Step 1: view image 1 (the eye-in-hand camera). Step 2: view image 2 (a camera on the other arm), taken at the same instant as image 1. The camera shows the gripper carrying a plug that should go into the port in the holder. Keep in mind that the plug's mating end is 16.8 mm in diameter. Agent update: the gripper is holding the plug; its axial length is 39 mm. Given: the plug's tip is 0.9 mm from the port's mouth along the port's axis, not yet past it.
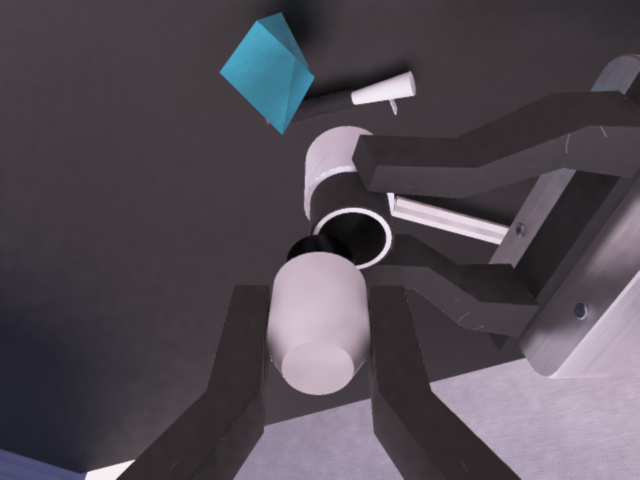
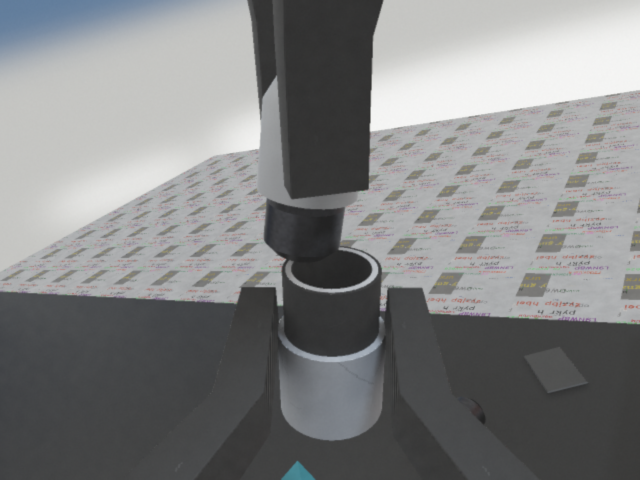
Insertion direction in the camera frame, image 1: [0.00, -0.63, 0.78]
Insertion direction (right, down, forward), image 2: [0.01, 0.89, 0.45]
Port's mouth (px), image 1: (351, 240)
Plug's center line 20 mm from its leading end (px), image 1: (319, 307)

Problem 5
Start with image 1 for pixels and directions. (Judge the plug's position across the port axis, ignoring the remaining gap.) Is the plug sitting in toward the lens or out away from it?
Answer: out

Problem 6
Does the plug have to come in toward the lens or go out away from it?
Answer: in
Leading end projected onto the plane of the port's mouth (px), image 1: (320, 255)
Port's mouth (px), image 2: (331, 268)

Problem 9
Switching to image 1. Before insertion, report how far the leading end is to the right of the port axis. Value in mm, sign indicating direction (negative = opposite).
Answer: -8
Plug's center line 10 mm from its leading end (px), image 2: (305, 208)
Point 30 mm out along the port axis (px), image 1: (358, 331)
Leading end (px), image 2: (300, 250)

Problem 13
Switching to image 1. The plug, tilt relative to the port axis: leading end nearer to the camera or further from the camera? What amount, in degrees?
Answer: 7.4 degrees further

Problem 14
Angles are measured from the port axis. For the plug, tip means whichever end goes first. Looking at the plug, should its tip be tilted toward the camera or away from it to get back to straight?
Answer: toward

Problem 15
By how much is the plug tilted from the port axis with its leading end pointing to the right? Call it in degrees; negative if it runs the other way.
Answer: 0.6
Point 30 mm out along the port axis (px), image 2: (331, 127)
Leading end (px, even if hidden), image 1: (320, 257)
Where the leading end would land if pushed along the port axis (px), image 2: (300, 254)
